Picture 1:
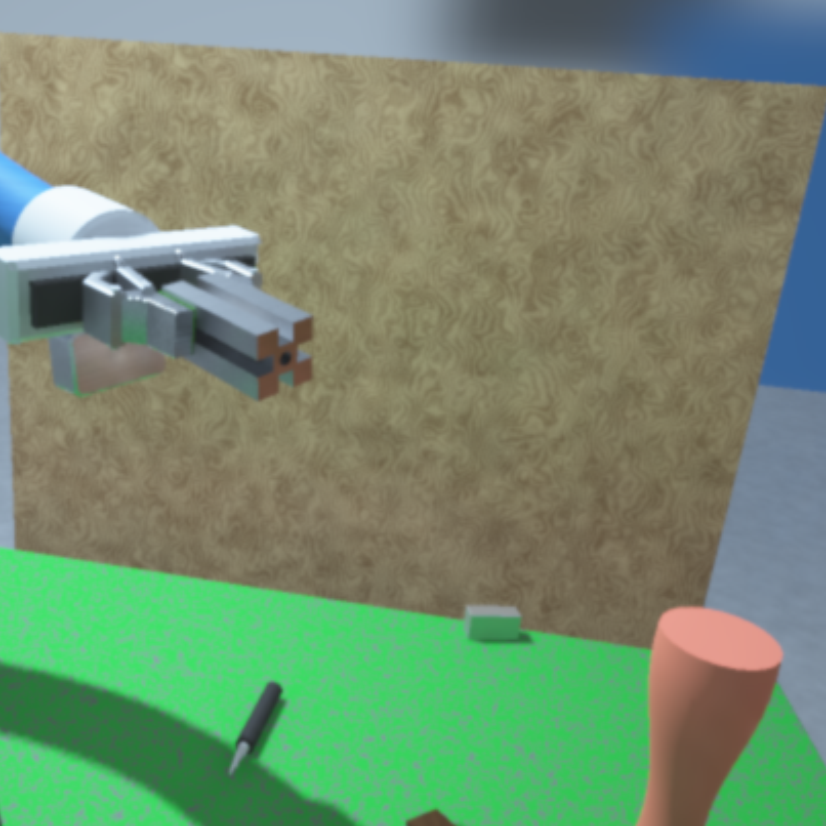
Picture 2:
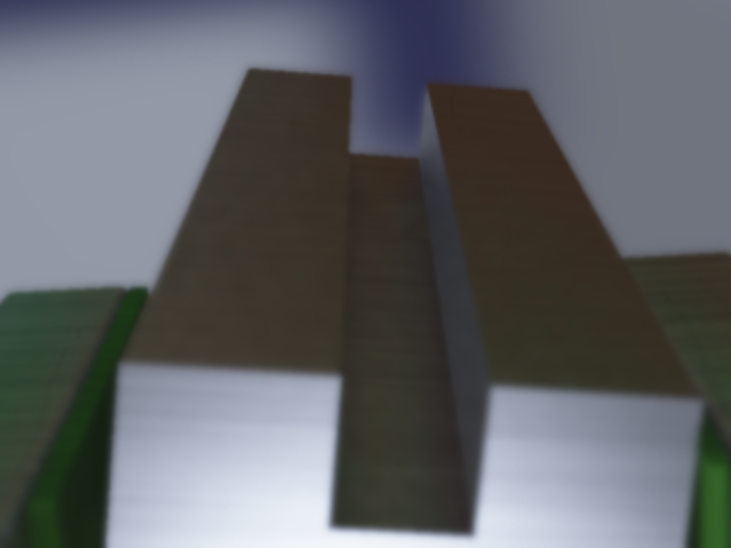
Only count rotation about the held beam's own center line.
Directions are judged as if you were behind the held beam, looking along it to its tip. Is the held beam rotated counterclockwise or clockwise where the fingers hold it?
Clockwise
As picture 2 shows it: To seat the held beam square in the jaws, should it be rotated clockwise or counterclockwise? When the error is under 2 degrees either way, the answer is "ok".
Counterclockwise
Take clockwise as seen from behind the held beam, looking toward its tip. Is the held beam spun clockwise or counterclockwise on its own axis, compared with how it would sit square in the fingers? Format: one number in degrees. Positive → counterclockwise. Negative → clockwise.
-7
